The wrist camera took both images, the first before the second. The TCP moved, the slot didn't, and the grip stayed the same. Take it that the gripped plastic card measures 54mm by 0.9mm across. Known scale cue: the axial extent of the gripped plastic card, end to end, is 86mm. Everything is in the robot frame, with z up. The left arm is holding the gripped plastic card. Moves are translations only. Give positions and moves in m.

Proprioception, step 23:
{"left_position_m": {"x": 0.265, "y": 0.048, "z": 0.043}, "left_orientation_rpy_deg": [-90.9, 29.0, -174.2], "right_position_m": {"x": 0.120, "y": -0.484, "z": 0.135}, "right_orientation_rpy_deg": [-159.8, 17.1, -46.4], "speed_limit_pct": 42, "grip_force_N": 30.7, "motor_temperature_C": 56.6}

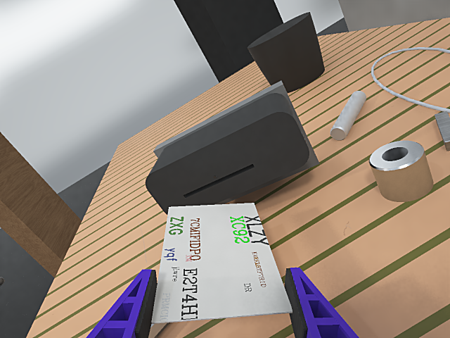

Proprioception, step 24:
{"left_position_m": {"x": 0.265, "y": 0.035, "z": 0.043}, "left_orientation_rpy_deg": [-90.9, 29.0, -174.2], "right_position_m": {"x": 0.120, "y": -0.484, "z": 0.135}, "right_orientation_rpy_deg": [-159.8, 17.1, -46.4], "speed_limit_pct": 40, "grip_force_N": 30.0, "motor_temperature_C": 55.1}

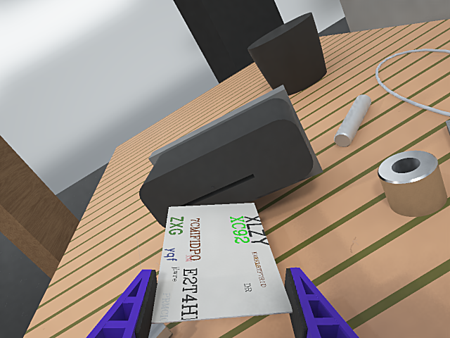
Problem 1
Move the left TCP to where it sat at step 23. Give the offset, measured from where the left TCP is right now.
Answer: {"x": 0.000, "y": 0.013, "z": 0.000}
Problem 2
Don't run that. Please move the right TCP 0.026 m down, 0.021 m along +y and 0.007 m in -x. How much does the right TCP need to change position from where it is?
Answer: {"x": -0.007, "y": 0.021, "z": -0.026}
